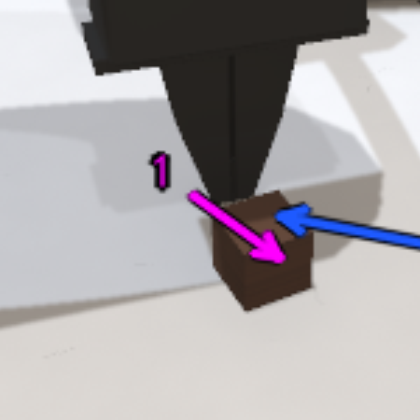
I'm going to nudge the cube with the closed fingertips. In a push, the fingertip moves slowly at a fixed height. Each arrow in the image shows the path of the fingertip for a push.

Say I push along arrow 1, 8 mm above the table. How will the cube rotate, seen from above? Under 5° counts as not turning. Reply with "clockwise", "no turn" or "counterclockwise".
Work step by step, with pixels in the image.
The push goes from (193, 195) to (279, 257).
In the image, it goes mostly right.
The center of mass is at (261, 249). Projected to the push's height, it's at (261, 259).
The push's line passes above the center of mass.
Pushing right, above the center of mass, turns it clockwise.
Answer: clockwise
